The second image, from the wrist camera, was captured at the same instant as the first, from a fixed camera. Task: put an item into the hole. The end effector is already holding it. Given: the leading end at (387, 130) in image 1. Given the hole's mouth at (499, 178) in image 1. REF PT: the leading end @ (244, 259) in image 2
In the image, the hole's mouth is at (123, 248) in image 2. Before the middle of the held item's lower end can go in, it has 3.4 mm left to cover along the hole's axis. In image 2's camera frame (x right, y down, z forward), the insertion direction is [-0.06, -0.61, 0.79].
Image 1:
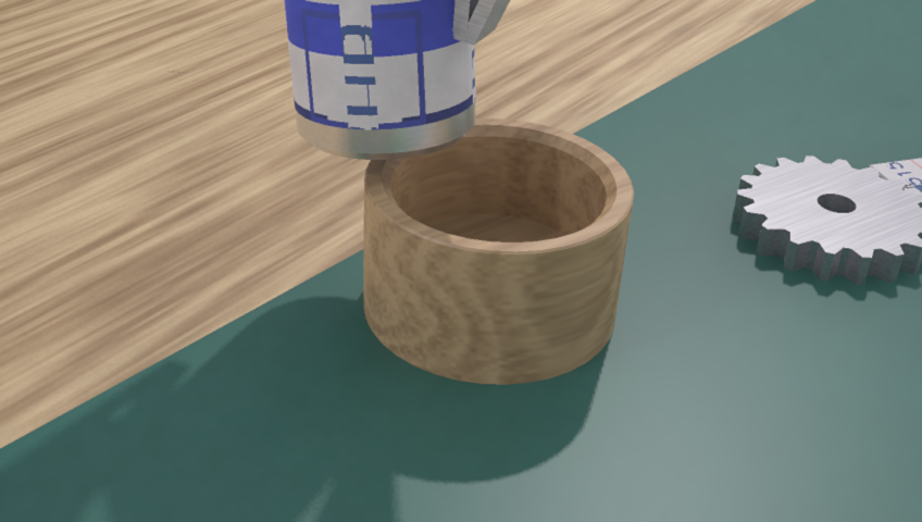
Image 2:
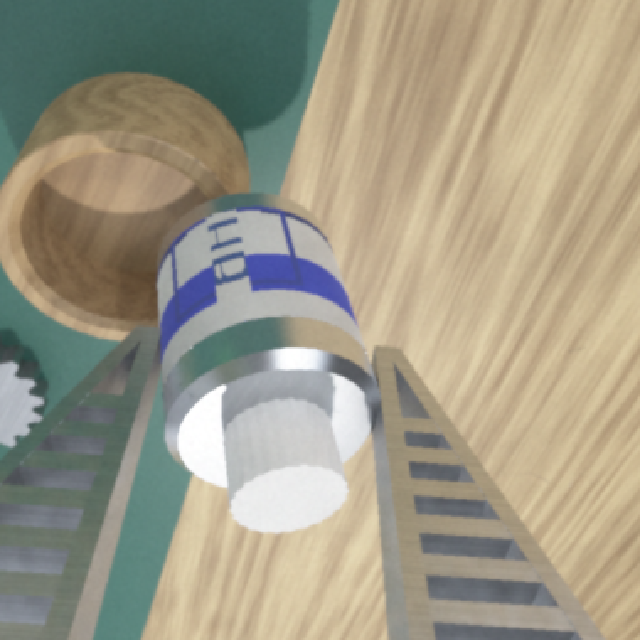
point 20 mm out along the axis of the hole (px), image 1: (506, 82)
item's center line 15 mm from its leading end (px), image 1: (382, 56)
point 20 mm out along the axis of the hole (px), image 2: (107, 309)
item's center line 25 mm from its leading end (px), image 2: (261, 347)
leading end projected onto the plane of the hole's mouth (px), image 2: (244, 249)
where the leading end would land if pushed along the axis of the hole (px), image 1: (387, 146)
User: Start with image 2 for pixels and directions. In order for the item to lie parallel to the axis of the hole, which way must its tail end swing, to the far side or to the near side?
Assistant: near side
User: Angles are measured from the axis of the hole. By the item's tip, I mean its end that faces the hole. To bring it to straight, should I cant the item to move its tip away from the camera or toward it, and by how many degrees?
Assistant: Tip away from the camera, 3°
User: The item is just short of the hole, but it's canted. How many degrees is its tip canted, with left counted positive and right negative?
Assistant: +8°
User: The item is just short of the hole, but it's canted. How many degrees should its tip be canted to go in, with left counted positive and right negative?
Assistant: -8°
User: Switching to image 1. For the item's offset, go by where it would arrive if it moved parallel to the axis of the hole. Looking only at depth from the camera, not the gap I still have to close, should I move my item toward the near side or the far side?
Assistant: Toward the near side.
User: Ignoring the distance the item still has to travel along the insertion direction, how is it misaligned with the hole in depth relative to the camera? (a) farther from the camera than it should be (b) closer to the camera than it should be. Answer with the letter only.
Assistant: a
